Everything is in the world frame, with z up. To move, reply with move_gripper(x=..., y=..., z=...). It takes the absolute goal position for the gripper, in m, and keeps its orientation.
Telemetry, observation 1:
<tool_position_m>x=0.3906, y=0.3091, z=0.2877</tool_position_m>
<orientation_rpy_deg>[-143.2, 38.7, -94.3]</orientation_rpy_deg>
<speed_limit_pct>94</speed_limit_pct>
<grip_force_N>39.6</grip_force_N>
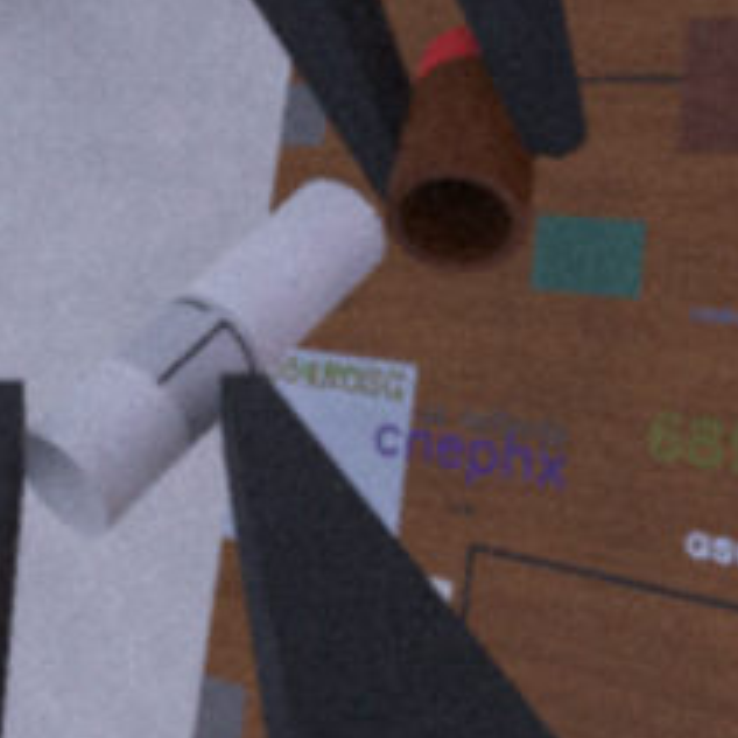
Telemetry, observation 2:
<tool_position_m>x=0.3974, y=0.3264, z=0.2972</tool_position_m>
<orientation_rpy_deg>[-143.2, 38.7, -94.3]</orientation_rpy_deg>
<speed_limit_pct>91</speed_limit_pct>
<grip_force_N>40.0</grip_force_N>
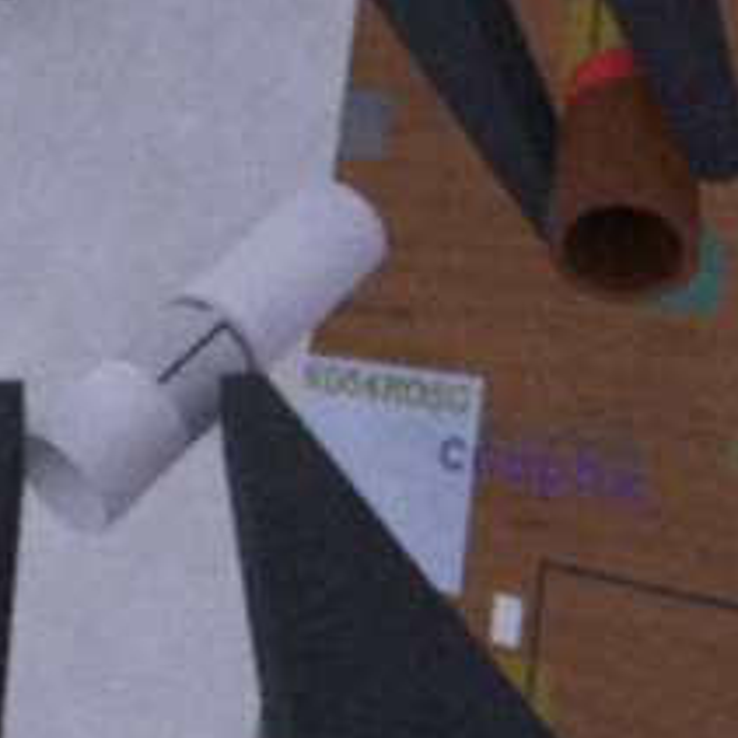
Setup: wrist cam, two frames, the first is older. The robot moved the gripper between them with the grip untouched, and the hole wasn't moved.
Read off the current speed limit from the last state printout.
91%
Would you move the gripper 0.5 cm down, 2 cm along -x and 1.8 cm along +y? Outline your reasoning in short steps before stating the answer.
Now at x=0.3974, y=0.3264, z=0.2972
Move by x=-0.0200, y=0.0180, z=-0.0050
x: 0.3974 - 0.0200 = 0.3774
y: 0.3264 + 0.0180 = 0.3444
z: 0.2972 - 0.0050 = 0.2922
Answer: move_gripper(x=0.3774, y=0.3444, z=0.2922)
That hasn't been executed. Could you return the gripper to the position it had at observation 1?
move_gripper(x=0.3906, y=0.3091, z=0.2877)
